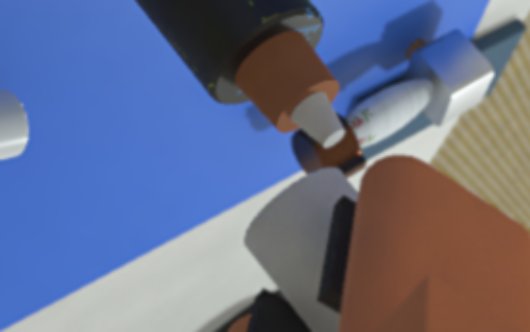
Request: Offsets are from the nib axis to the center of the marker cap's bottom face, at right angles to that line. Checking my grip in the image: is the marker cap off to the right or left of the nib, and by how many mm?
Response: Left, 9 mm

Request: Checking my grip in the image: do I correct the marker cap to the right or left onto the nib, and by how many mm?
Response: Right, 9 mm

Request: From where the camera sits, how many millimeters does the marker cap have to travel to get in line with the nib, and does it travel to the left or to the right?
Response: 9 mm, to the right
